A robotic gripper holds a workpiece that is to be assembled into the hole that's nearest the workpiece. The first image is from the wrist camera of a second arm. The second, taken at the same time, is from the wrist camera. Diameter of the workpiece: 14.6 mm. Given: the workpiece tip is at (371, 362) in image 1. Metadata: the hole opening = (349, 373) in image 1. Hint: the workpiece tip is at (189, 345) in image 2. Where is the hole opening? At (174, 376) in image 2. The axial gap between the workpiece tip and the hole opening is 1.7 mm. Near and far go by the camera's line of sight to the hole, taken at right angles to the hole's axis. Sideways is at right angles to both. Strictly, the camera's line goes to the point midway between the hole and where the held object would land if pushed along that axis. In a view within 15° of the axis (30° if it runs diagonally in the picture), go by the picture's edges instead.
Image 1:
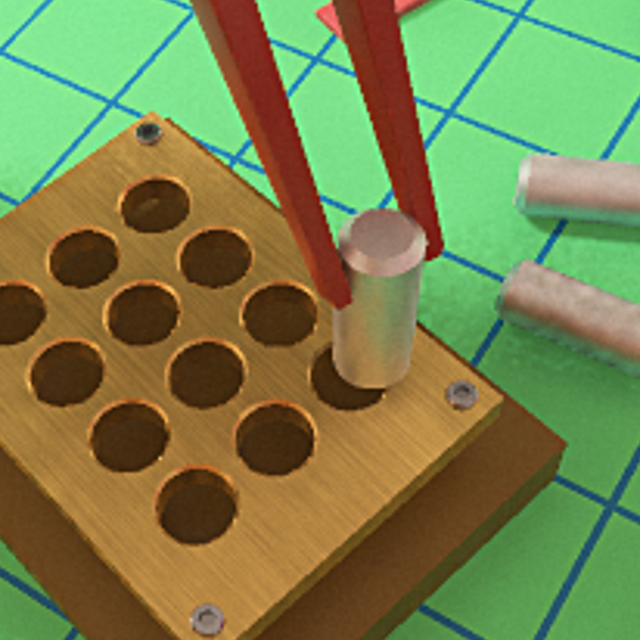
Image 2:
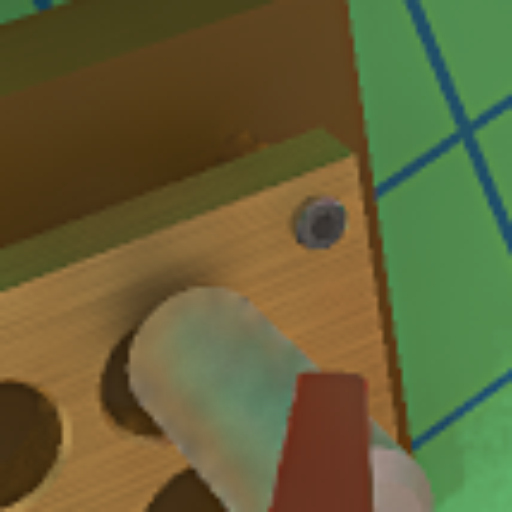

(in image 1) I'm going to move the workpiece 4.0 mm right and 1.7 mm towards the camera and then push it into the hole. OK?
No. That move goes the wrong way. Swing the workpiece's tail end 3° towards the camera, pivoting on its tip. Shift the workpiece 4.0 mm left and 1.7 mm towards the camera. Then slide it straight in.

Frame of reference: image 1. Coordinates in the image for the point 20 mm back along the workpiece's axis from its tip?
(376, 299)

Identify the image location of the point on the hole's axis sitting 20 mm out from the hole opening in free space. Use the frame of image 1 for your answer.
(350, 317)

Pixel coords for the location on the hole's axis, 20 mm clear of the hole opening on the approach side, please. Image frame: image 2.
(262, 478)

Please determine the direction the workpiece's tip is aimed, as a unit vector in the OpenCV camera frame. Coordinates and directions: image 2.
[-0.46, -0.36, 0.81]

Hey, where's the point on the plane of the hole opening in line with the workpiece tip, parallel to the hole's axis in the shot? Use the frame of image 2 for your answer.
(182, 338)

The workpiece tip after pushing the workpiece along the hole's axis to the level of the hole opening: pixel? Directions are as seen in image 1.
(371, 366)
